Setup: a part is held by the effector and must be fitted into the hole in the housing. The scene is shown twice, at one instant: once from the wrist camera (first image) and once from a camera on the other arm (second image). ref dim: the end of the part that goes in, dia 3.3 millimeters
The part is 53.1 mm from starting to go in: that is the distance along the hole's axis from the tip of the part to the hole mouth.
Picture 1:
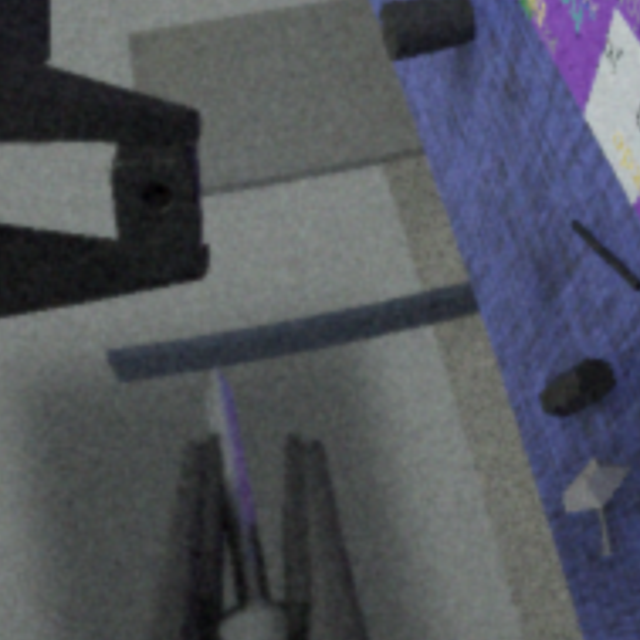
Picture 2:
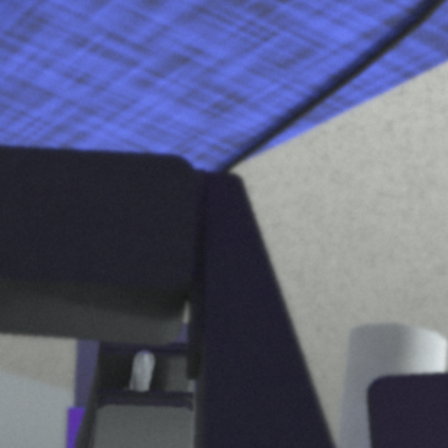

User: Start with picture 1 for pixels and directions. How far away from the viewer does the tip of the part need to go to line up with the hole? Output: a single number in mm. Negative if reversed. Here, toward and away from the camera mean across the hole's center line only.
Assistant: 5.4
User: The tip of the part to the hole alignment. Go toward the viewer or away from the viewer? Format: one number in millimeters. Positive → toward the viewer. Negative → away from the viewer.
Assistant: -5.4
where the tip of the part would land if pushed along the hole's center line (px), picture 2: (161, 195)
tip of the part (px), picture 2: (145, 352)
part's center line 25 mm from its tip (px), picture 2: (139, 387)
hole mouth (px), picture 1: (157, 196)
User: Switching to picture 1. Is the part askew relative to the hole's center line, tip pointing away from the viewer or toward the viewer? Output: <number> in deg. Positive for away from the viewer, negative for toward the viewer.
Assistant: 0
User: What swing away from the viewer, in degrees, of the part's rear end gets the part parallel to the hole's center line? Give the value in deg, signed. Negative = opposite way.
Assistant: 0
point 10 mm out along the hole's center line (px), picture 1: (153, 225)
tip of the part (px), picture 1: (215, 367)
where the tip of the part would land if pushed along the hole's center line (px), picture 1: (216, 175)
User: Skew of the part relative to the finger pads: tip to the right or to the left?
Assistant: left
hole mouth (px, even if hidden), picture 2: (121, 276)
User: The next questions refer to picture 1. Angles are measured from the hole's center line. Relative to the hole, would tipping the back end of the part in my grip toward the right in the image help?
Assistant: No
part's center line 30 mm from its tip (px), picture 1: (245, 553)
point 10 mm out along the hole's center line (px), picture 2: (120, 310)
